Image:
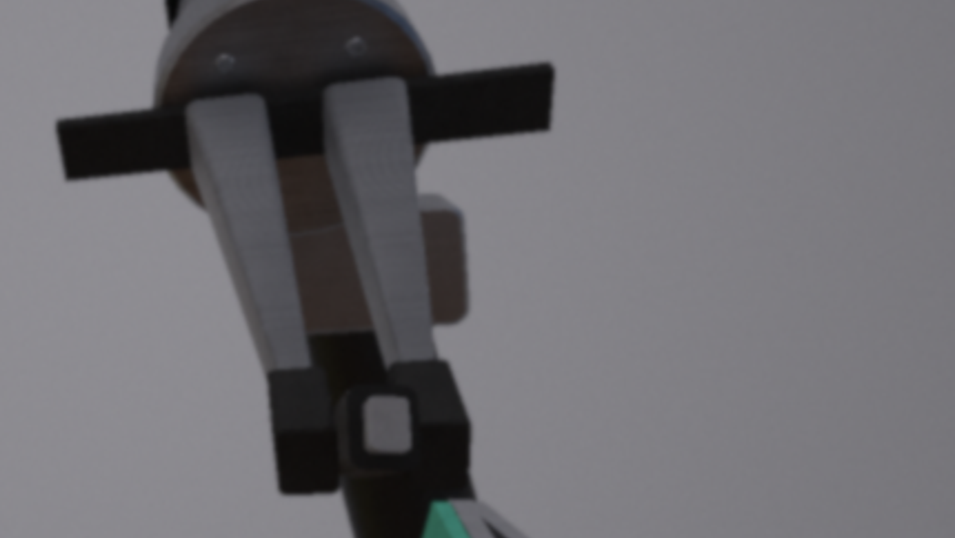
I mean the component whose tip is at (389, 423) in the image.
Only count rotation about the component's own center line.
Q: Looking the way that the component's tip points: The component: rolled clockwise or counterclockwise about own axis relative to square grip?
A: counterclockwise
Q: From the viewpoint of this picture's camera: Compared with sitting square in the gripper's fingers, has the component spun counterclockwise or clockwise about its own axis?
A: clockwise
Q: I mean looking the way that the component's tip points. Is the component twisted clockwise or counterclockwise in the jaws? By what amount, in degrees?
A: 4 deg counterclockwise
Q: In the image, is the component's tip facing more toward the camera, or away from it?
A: toward
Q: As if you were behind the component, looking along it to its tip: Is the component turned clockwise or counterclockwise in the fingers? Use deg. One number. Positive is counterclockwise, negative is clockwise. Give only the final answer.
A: 4
